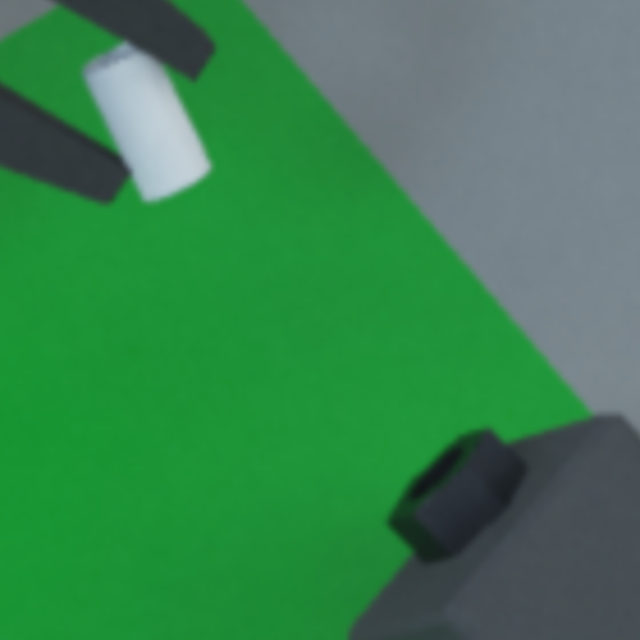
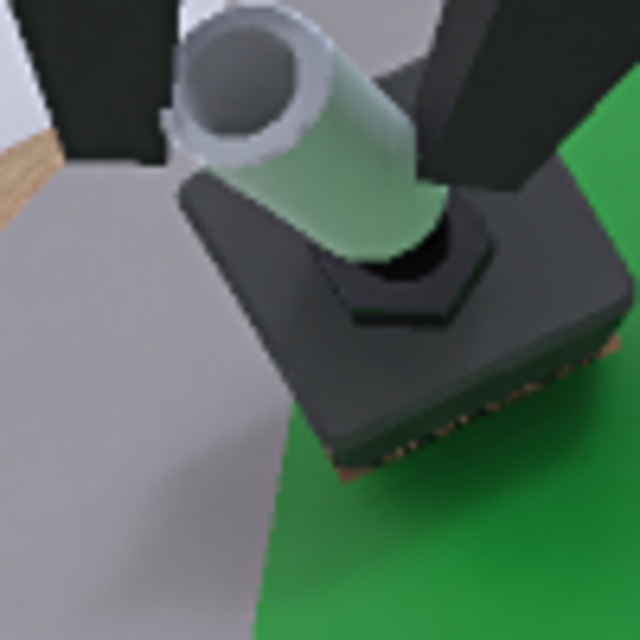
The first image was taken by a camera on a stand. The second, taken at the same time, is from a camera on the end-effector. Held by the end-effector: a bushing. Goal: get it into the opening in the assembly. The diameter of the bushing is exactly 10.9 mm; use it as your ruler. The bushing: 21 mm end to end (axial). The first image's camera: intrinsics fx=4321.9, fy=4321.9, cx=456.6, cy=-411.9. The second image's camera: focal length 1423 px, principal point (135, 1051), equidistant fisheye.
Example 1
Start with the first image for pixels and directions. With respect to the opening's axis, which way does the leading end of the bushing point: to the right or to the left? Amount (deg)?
Left, 17 degrees
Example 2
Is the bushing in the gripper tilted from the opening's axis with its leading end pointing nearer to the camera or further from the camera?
Further
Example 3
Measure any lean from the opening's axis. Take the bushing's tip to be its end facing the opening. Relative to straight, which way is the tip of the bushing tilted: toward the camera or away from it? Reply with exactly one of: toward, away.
away
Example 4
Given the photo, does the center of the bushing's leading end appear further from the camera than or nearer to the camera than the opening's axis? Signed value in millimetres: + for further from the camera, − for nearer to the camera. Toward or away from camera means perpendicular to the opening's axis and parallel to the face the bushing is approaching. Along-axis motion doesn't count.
10.7
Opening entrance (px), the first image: (436, 473)
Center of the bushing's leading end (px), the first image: (176, 182)
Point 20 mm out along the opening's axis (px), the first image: (343, 374)
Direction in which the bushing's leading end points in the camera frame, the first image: [0.42, 0.90, 0.11]
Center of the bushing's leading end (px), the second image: (372, 189)
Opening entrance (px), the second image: (400, 234)
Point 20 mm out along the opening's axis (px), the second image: (393, 184)
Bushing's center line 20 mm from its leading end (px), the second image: (248, 88)
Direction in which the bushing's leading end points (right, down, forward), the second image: [0.49, -0.23, 0.84]
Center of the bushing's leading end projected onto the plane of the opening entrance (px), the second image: (397, 328)
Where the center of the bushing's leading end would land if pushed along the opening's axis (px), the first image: (434, 453)
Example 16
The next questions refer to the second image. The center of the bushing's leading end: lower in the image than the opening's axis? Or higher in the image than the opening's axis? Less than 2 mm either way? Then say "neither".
Lower
